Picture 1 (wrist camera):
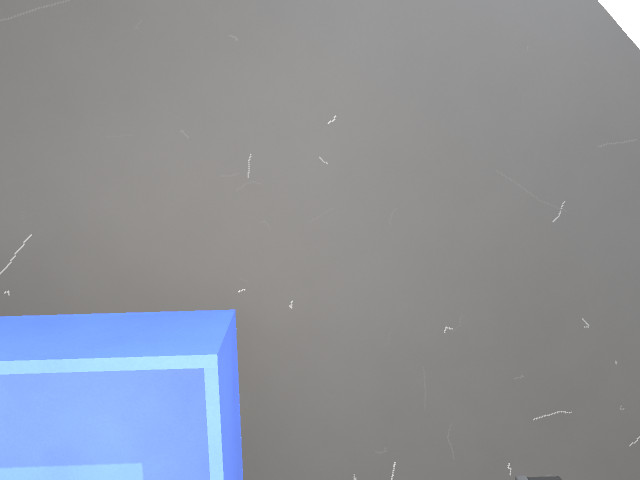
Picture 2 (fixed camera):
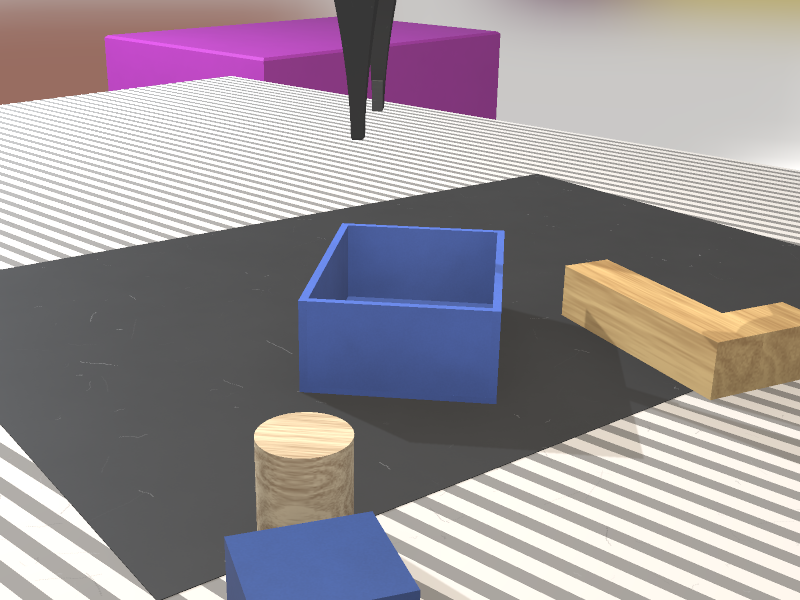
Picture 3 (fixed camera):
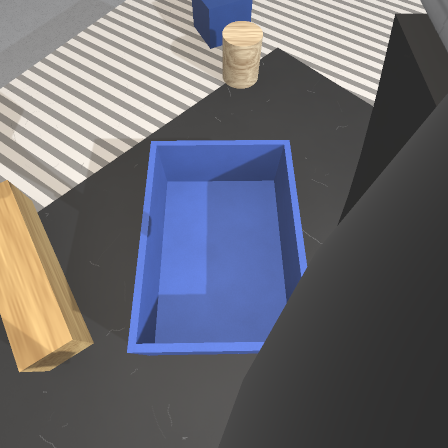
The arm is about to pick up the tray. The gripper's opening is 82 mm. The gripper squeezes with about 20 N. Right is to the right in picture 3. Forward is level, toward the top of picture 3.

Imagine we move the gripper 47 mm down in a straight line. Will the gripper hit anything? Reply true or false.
false
